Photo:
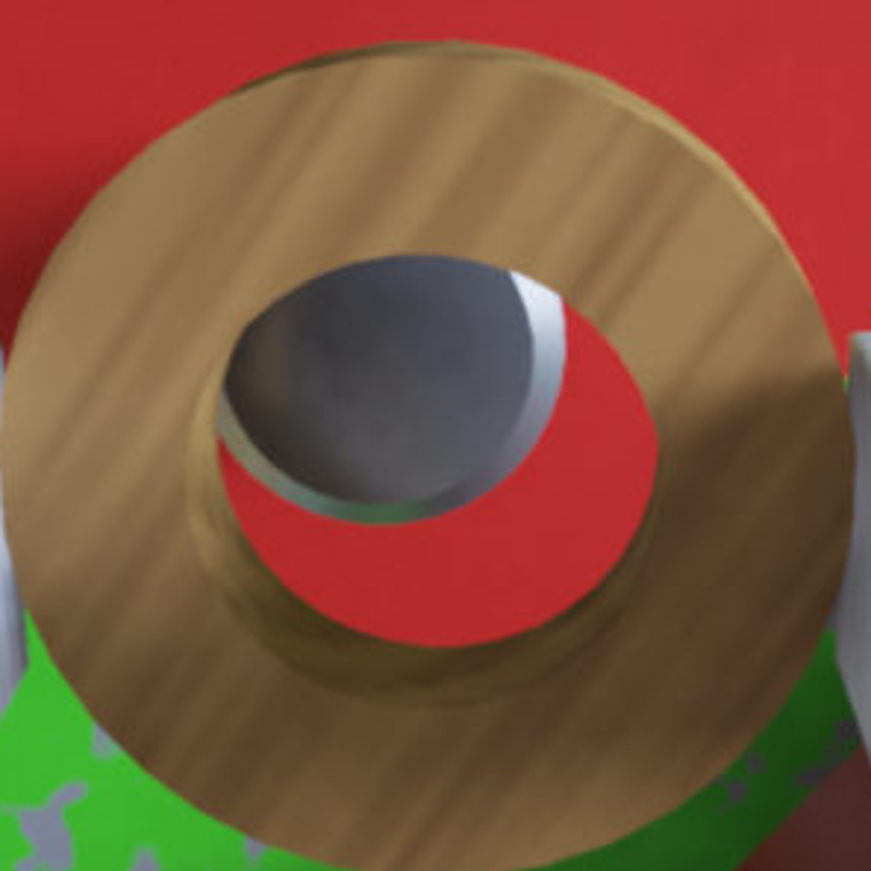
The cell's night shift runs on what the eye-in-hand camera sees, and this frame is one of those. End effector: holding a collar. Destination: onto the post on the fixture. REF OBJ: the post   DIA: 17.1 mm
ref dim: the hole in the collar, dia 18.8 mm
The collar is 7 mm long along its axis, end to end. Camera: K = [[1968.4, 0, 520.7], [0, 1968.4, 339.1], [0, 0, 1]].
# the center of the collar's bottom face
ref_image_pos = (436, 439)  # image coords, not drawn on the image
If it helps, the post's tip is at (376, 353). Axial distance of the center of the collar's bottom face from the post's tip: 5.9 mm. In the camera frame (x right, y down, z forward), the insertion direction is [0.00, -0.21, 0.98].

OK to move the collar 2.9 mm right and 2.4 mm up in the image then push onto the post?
Not yet. That move goes the wrong way. Swing the collar's rear end 2 degrees right, pivoting on its leading end. Move the collar 2.9 mm left and 2.4 mm up in the image. Then guide it straight on.

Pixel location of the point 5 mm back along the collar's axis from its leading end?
(426, 476)

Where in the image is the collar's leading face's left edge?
(43, 435)

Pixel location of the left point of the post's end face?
(218, 353)

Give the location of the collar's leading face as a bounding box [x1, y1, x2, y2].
[45, 40, 835, 801]

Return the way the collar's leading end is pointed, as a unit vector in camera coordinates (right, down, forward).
[0.04, -0.24, 0.97]

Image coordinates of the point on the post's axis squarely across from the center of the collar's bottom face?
(366, 384)
